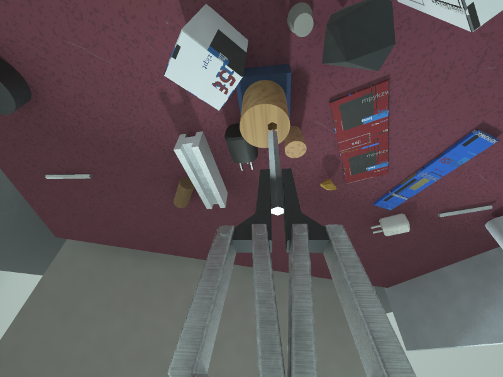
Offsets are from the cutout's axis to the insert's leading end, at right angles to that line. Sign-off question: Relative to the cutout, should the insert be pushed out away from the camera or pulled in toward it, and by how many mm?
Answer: Out away from the camera, 6.8 mm
